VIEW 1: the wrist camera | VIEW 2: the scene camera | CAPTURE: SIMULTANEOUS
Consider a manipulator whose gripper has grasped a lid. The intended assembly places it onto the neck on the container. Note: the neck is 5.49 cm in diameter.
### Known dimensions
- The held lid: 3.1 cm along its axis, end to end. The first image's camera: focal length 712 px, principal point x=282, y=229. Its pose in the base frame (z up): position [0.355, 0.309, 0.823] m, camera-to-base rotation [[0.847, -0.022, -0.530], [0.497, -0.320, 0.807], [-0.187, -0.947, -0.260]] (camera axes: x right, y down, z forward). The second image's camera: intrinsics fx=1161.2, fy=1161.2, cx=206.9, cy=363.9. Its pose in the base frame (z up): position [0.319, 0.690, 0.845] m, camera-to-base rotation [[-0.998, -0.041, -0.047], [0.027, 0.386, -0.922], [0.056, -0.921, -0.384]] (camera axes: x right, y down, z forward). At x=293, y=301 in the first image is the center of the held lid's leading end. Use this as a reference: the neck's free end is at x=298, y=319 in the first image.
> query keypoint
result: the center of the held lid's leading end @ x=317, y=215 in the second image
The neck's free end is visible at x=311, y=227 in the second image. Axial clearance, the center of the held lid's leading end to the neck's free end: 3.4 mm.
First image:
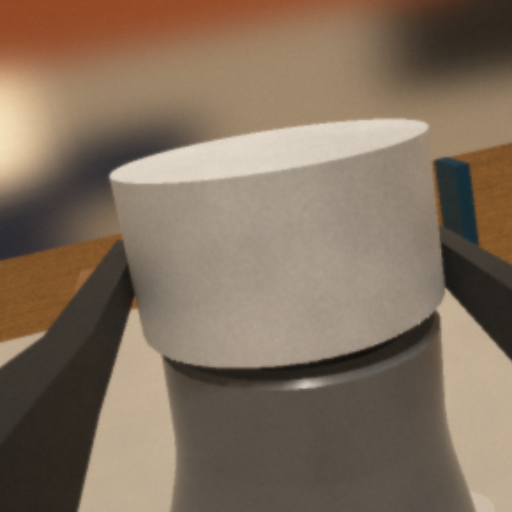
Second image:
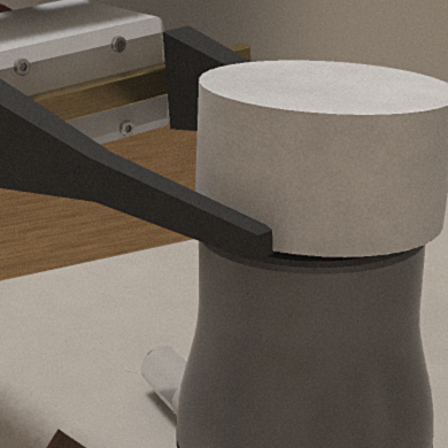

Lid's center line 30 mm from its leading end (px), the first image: x=269, y=152
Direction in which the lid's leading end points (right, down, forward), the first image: [0.15, 0.96, 0.24]
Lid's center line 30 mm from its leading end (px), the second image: x=328, y=89
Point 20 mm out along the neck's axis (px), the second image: x=314, y=146
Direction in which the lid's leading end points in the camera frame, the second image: [-0.04, 0.91, 0.42]
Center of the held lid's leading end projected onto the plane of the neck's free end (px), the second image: x=317, y=228
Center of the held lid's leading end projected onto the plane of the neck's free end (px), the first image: x=294, y=317
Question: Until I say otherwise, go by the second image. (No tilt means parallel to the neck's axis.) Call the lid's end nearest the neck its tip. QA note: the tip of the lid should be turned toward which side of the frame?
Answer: Right
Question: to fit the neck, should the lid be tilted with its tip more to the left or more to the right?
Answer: right
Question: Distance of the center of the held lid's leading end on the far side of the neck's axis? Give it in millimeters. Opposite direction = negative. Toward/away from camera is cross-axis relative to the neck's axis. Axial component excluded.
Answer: -0.5
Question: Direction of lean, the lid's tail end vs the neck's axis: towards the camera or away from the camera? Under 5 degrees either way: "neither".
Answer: neither
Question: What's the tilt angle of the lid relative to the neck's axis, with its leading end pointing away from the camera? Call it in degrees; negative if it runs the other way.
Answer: -1
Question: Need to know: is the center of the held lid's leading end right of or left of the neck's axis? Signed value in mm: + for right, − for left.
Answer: +1.4
